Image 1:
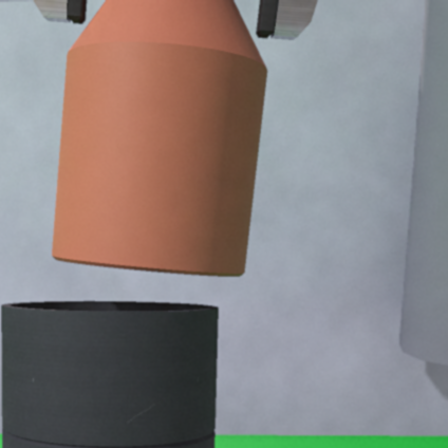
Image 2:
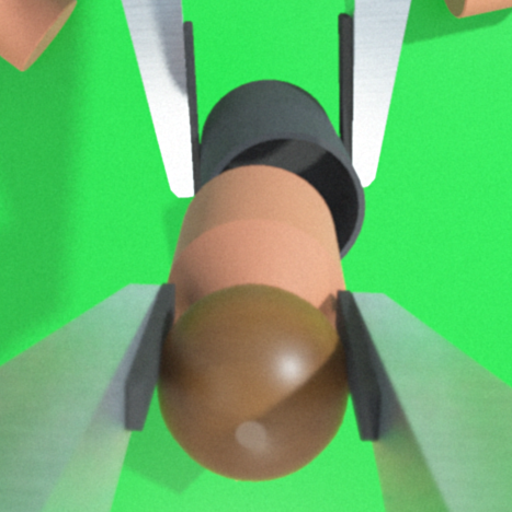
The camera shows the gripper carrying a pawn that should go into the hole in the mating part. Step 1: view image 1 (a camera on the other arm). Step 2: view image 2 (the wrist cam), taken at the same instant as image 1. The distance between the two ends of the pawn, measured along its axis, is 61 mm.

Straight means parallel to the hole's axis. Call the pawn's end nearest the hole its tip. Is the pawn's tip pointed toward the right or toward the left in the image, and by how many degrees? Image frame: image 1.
Toward the left, 4.5°
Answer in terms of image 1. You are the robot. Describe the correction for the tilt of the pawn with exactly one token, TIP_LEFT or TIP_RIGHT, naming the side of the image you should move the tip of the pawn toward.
TIP_RIGHT
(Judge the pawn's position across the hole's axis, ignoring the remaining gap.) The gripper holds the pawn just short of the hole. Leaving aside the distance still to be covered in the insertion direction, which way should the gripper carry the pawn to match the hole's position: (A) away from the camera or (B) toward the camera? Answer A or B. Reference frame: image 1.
B
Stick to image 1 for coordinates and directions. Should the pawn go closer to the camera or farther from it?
Closer
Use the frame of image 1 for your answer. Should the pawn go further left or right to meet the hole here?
left
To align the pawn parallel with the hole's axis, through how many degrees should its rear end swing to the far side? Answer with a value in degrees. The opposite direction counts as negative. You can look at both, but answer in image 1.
2.0
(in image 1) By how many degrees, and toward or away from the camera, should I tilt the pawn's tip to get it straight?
2.0 degrees, toward the camera.
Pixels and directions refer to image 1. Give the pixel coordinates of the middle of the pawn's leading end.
[147, 267]
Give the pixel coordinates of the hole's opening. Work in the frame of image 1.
[109, 305]
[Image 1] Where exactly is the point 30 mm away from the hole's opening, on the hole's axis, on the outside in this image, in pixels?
[112, 77]
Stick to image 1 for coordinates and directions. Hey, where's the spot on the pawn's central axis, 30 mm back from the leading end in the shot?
[168, 41]
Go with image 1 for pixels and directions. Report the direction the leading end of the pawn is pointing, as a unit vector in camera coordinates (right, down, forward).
[-0.09, 0.98, 0.17]
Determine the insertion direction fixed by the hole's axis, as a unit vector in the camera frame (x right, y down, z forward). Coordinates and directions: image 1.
[-0.01, 0.99, 0.13]
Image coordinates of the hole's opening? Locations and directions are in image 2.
[283, 210]
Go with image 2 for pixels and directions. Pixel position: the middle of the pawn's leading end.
[257, 237]
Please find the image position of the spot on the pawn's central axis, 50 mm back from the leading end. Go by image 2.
[252, 384]
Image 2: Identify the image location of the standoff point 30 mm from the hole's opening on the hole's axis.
[302, 283]
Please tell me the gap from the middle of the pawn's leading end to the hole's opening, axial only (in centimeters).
0.52 cm
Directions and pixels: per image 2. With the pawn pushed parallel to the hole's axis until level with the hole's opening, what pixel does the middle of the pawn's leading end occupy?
[255, 226]
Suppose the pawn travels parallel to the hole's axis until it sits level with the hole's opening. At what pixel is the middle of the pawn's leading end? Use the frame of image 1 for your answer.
[146, 305]
